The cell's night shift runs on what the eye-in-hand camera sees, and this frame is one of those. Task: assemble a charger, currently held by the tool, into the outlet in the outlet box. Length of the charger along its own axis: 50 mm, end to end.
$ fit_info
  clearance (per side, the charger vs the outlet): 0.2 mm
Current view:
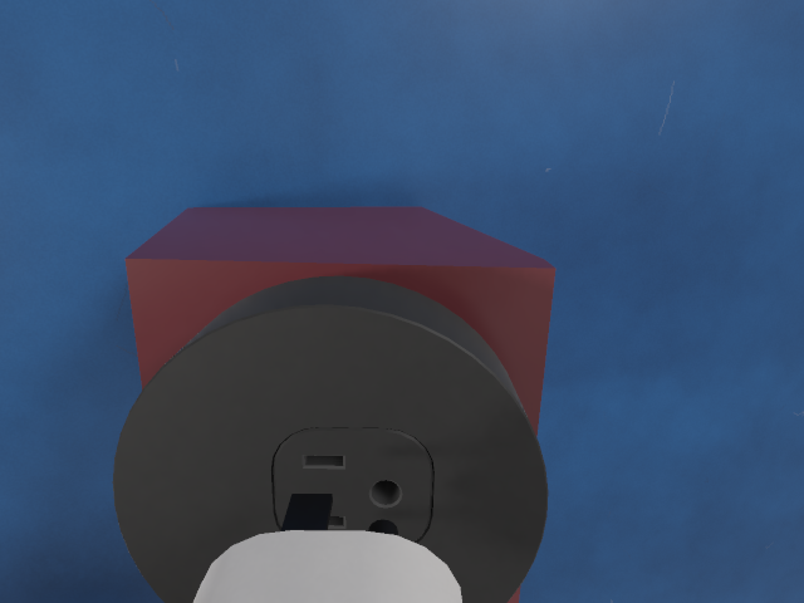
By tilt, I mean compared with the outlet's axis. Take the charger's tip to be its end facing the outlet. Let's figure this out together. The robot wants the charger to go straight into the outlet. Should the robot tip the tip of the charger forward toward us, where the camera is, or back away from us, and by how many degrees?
Back away from us, 2 degrees.
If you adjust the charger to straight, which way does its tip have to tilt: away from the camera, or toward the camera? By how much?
Away from the camera, 2 degrees
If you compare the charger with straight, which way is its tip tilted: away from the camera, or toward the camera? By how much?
Toward the camera, 2 degrees
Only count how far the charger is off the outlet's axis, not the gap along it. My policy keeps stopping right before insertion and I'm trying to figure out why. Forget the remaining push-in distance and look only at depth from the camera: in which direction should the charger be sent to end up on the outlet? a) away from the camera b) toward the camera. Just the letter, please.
a
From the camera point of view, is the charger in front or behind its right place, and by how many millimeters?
In front, 0.9 mm
